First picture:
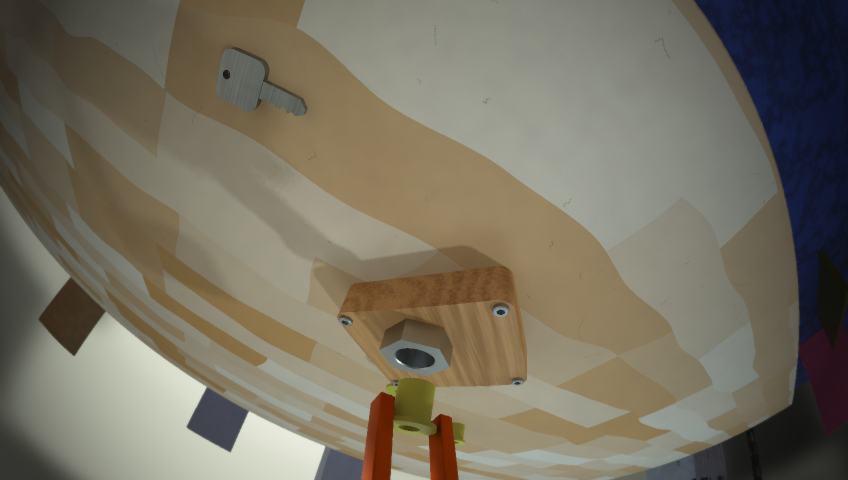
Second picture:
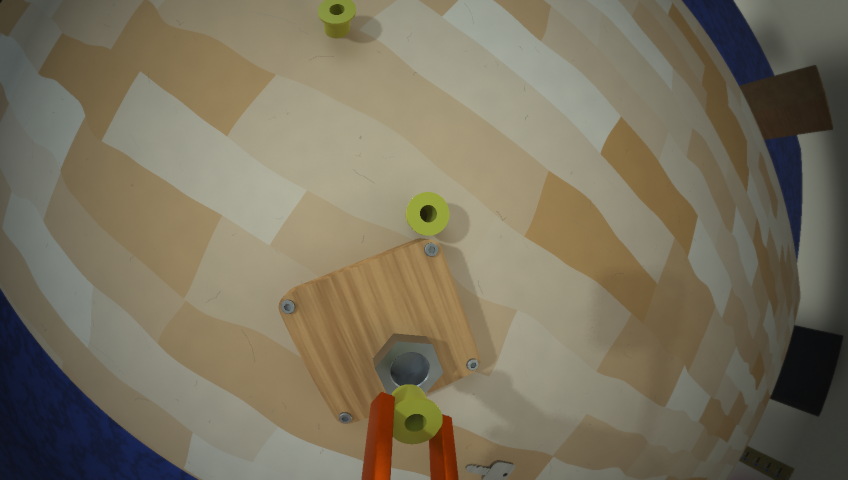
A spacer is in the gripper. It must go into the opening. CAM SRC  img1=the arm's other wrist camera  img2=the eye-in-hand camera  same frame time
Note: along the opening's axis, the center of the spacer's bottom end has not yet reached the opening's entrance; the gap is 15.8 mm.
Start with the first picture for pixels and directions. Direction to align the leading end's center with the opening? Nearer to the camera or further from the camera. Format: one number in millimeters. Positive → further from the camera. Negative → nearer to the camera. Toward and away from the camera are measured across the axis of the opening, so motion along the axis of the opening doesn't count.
7.0
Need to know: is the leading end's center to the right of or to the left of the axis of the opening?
Right
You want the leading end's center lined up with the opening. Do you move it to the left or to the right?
Left
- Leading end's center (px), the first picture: (417, 385)
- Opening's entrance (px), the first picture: (414, 359)
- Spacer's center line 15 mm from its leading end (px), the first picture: (410, 418)
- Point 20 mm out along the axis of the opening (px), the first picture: (405, 398)
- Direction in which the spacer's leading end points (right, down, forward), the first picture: [0.17, -0.66, 0.73]
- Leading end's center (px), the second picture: (407, 399)
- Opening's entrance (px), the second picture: (410, 370)
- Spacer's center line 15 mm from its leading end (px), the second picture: (413, 417)
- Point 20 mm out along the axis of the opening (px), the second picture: (419, 390)
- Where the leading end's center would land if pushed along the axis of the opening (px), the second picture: (401, 383)
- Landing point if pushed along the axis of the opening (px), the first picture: (423, 353)
